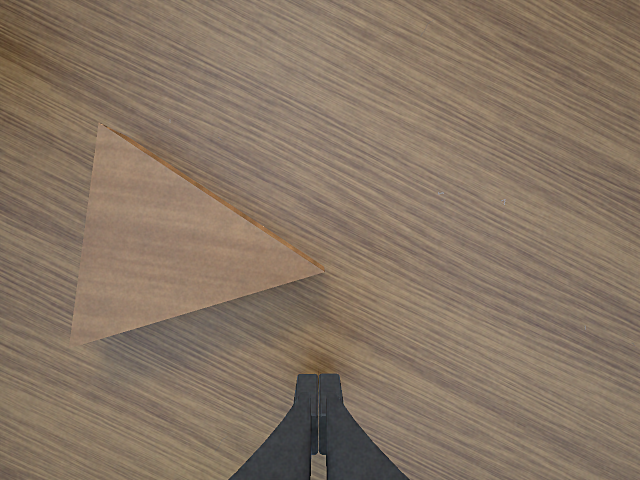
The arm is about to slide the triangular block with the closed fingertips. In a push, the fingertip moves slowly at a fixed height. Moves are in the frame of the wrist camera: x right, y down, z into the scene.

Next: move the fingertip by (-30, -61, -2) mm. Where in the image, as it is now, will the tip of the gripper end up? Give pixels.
(237, 226)

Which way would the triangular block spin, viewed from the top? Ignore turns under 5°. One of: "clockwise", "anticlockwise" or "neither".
anticlockwise

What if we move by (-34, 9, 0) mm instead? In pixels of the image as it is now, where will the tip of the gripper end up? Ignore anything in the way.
(227, 412)

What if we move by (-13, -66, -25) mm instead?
(276, 209)

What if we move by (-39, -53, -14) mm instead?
(202, 250)

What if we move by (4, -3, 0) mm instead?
(328, 381)
